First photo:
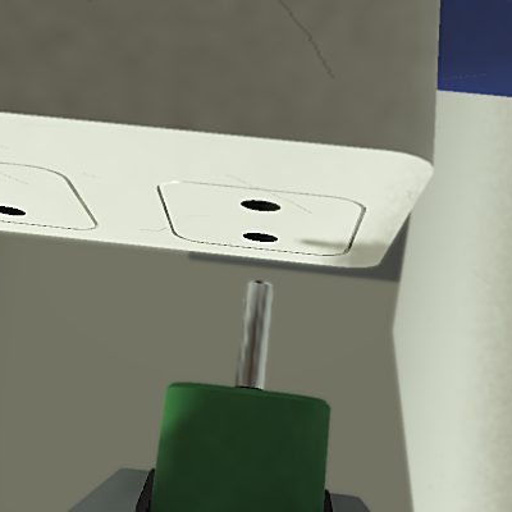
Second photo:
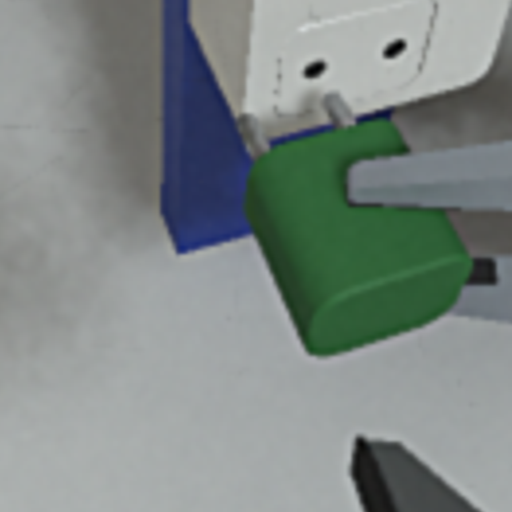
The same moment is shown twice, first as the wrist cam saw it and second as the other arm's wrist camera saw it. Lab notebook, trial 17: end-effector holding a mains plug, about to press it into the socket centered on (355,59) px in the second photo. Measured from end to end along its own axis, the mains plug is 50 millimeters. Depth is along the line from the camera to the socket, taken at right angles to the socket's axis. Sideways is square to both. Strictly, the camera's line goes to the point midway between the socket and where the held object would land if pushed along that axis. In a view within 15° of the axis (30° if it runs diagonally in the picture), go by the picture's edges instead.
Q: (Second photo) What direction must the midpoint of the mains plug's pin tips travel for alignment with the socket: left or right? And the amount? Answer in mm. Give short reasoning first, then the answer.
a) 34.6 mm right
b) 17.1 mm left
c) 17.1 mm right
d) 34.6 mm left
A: Tip at (288, 107), socket at (355, 59)
Gap along the axis ≈ 7.3 mm
Pushed straight in, it lands at (275, 81)
Its miss has a component of 81.4 px left
Scale that way ≈ 4.75 px/mm
Offset = 81.4 / 4.75 = 17.1 mm
Answer: c

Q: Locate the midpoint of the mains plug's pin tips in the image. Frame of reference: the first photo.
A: (258, 293)

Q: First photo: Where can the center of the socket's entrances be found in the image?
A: (260, 222)

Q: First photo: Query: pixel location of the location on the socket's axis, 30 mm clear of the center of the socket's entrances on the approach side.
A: (238, 432)

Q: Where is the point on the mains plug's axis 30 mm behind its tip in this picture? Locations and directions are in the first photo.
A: (238, 487)

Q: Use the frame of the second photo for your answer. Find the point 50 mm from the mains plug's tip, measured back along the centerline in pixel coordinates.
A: (390, 309)

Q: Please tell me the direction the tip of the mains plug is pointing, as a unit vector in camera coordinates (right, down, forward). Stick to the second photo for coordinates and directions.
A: [-0.29, -0.68, 0.68]

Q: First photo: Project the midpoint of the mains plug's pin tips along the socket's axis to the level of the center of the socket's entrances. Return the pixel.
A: (263, 250)

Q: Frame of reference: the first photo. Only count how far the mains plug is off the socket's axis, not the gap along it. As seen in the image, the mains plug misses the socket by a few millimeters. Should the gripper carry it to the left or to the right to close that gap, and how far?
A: To the left, 0.9 mm

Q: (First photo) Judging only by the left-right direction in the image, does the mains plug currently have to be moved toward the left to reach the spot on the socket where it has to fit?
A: Yes
